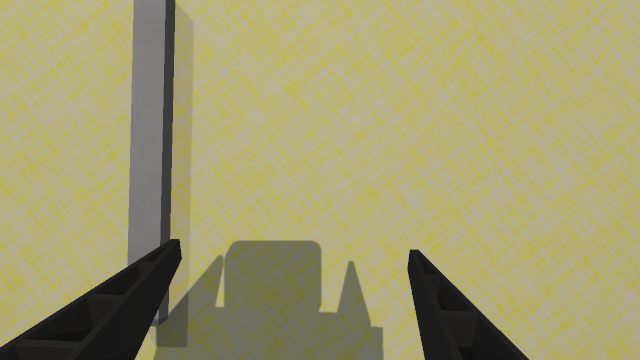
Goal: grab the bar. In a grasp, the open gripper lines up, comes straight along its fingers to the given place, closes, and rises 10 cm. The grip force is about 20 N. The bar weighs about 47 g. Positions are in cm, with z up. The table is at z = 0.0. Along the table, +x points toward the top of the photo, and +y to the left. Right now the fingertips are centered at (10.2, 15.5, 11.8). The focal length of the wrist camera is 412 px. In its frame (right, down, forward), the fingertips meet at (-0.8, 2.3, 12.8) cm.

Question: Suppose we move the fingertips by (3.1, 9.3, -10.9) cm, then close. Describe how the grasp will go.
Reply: It's held firmly, and lifts cleanly.

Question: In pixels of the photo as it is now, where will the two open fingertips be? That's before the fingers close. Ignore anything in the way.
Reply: (90, 166) and (210, 171)

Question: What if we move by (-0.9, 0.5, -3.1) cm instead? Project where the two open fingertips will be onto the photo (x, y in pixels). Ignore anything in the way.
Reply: (196, 260) and (379, 268)

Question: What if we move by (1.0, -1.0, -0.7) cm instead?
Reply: (220, 214) and (436, 223)
